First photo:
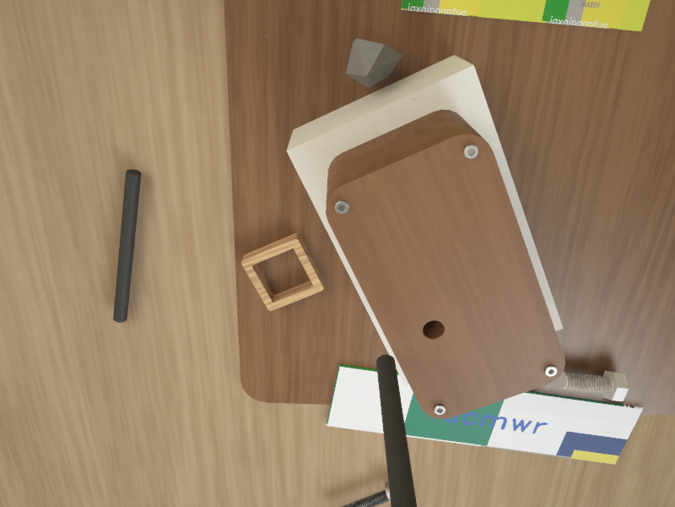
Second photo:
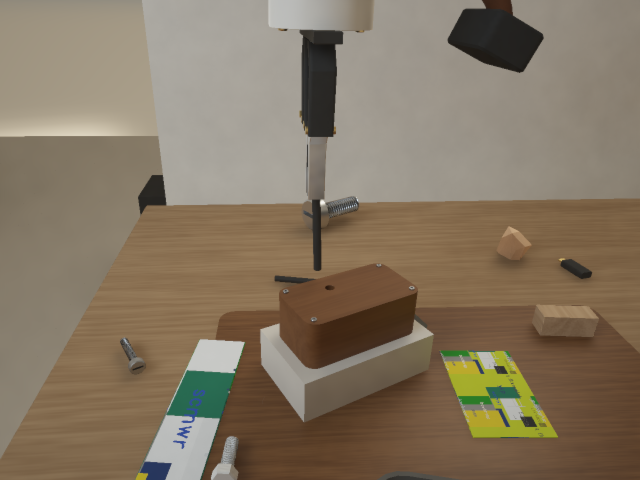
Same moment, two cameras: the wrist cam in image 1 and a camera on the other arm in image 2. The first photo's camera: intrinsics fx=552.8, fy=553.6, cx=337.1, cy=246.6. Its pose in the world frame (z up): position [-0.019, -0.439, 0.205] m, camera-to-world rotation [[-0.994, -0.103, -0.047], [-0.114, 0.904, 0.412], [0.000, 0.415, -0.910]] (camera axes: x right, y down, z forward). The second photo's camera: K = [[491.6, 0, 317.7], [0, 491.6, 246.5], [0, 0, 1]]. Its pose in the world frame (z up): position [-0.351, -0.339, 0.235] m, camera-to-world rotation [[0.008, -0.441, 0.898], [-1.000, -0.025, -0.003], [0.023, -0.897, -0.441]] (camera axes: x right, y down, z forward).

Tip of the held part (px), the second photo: (317, 269)
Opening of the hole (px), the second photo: (329, 287)
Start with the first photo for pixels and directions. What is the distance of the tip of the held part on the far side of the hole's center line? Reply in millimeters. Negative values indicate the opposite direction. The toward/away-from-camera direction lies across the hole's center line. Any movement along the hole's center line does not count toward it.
+3.6
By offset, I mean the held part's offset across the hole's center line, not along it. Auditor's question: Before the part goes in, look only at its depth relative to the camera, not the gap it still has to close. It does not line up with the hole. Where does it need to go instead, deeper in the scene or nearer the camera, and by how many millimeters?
Nearer the camera, 3.6 mm
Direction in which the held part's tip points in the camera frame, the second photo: [0.02, 0.89, 0.45]
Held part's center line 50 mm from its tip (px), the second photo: (316, 203)
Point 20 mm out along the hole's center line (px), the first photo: (445, 369)
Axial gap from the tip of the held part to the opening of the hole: 6.4 mm
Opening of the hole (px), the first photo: (433, 330)
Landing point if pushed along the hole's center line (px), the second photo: (317, 277)
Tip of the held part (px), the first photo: (385, 361)
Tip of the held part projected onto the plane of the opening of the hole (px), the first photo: (384, 349)
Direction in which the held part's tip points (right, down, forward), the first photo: [0.00, -0.45, 0.89]
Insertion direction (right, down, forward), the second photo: [-0.02, 0.90, 0.44]
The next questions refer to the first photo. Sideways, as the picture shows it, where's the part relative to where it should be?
Too far left
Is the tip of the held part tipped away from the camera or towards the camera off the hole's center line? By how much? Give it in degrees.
Towards, 2°
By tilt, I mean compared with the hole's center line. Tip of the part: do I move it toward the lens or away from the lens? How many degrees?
Away from the lens, 2°
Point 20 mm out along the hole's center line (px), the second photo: (330, 262)
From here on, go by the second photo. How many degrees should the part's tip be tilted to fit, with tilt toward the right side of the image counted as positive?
-2°
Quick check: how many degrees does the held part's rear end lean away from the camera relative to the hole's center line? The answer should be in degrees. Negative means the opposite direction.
0
